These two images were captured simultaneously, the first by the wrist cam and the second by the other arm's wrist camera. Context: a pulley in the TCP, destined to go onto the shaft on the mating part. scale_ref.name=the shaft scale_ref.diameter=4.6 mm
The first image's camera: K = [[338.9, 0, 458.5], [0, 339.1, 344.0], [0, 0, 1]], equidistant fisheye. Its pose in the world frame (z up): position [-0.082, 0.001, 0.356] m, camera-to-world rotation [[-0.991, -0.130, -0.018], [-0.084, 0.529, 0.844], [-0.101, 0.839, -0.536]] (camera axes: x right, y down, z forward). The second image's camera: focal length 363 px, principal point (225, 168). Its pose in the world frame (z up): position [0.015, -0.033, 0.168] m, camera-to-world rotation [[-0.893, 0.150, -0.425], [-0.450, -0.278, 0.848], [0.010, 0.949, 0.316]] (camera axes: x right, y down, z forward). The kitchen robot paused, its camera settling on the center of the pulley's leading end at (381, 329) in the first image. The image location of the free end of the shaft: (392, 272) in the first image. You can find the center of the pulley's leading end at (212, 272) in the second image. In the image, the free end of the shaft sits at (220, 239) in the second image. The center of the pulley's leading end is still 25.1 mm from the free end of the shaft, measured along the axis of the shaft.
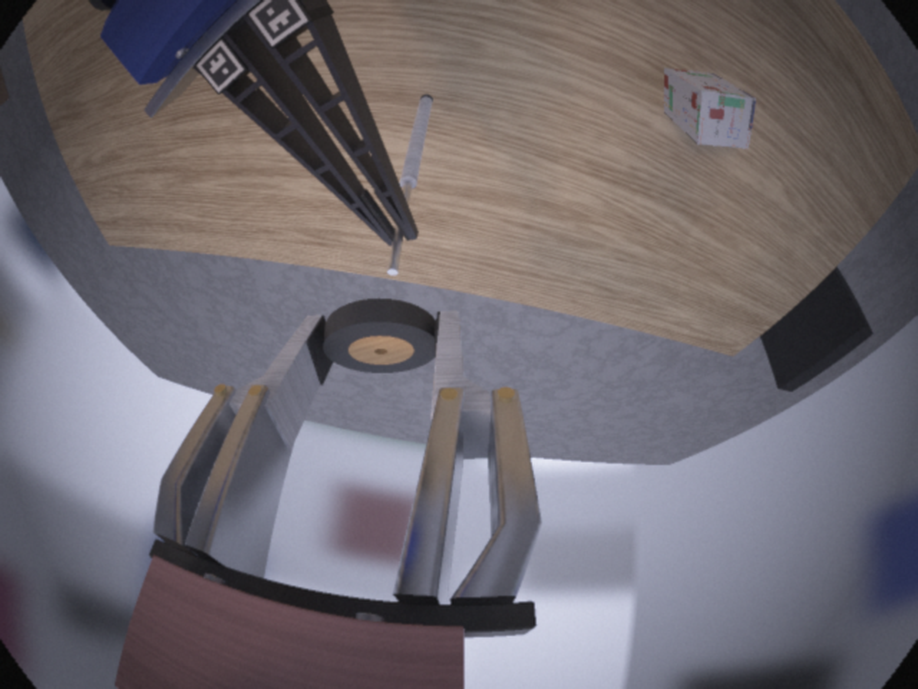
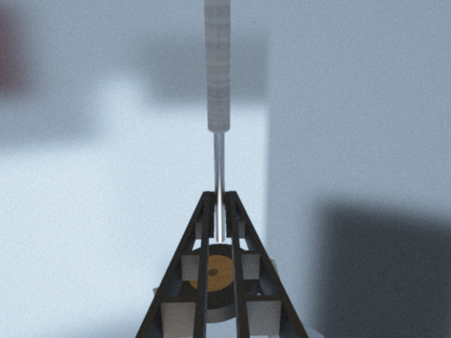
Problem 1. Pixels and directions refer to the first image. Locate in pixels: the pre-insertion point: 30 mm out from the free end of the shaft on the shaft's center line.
(383, 335)
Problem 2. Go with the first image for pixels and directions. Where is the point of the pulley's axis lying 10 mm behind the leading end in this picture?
(381, 350)
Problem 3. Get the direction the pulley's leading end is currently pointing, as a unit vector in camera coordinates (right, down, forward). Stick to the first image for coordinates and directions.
[-0.09, -0.89, 0.44]
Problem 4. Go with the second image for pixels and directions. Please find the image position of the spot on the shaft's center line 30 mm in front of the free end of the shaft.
(220, 283)
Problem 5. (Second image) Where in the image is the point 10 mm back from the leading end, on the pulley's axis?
(215, 285)
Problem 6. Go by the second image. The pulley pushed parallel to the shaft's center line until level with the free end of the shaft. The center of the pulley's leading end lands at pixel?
(211, 235)
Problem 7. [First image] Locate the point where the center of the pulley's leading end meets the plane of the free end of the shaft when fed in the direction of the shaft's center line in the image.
(388, 278)
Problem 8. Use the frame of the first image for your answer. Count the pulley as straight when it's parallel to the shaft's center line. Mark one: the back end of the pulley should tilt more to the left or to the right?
left
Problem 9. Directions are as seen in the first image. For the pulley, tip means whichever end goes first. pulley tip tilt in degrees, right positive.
-6
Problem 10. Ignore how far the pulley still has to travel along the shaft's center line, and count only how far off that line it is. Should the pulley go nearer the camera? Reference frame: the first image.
Yes
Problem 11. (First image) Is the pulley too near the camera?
No
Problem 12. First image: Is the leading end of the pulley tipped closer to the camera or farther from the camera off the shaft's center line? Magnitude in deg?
Farther, 6 degrees
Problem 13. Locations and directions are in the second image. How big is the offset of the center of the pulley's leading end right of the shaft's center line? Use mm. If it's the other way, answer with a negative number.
-4
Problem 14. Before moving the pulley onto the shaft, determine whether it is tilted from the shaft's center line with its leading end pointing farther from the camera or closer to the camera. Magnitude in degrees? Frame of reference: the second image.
Farther, 1 degree
